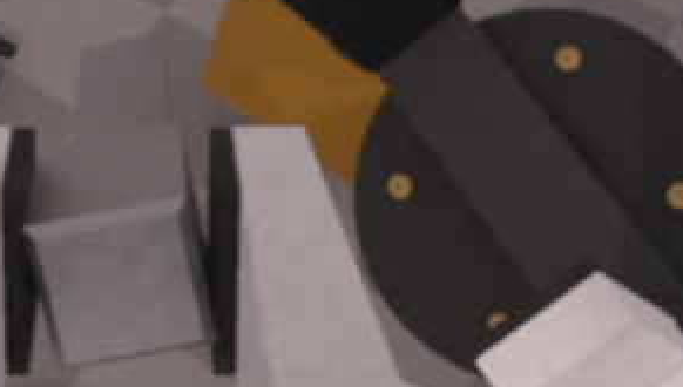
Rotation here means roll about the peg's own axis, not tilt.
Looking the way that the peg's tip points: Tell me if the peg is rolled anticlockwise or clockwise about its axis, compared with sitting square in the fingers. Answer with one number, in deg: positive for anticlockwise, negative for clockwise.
12

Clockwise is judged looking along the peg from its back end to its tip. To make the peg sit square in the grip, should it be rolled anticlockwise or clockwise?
Clockwise

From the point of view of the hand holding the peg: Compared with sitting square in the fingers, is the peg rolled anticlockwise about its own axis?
Yes

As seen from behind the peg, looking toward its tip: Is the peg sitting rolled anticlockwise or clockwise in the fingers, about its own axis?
Anticlockwise
